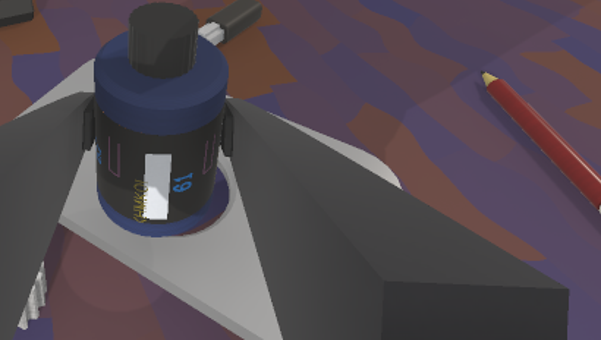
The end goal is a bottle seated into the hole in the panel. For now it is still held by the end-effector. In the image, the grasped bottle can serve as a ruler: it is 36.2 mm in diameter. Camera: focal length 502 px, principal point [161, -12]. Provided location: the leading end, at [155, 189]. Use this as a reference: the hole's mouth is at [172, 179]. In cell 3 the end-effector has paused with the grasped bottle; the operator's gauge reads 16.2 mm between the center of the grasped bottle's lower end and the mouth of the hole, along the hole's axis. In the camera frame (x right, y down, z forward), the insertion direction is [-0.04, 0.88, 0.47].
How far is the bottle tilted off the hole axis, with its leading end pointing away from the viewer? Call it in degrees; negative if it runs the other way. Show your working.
Leading end at [155, 189]
50 mm back along its center line: [161, 59]
If it were straight, that would be at [160, 59]
The difference has a component of 0.3 px away from the viewer
At about 2.23 px/mm, that's 0.3 / 2.23 = 0.1 mm
Its back end leans asin(0.1 / 50) = 0° that way
Answer: 0
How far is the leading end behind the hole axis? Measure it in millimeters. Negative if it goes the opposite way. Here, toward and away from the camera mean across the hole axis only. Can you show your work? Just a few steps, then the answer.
Leading end at [155, 189], hole at [172, 179]
Gap along the axis ≈ 16.2 mm
Pushed straight in, it lands at [153, 223]
Its miss has a component of 45.4 px toward the viewer
Scale that way ≈ 2.44 px/mm
Offset = 45.4 / 2.44 = 18.6 mm
Answer: -18.6
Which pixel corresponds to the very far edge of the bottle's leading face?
[157, 150]
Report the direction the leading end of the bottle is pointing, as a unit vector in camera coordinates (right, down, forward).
[-0.04, 0.88, 0.47]
